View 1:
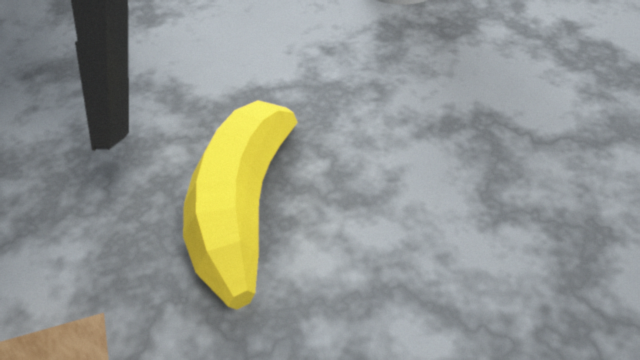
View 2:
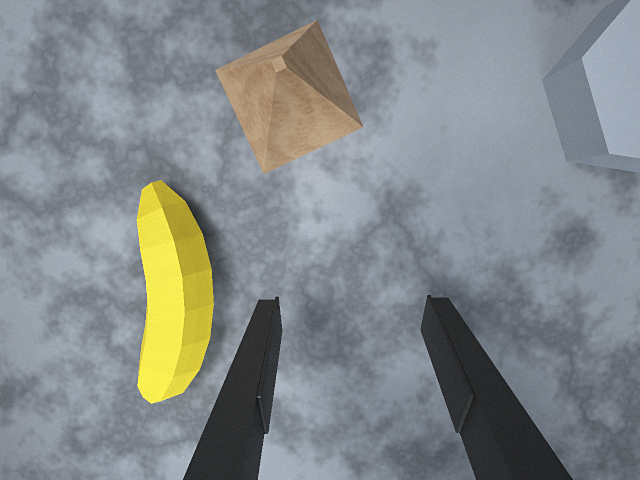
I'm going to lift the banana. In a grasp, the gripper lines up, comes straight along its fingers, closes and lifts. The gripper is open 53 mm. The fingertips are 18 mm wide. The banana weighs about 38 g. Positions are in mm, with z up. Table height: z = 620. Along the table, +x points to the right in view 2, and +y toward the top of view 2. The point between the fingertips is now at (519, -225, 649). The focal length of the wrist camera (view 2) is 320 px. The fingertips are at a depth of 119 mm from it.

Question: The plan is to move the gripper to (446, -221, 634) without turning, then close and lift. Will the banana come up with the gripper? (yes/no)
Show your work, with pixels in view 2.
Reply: Open fingertips: (114, 292) and (239, 291)
Their height above the table: 14 mm
Way in: clear.
The fingers overlap it by 16 mm from their tips.
Width at the pads: 28 mm
Once gripped, the pads press on it about 5° from head-on.
Weight: about 38 g
Center of mass: (173, 300)
The pads can hold that.
Answer: yes

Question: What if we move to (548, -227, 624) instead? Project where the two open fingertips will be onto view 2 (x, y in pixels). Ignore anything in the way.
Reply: (353, 300) and (472, 299)

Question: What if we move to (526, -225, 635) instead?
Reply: (304, 302) and (431, 301)
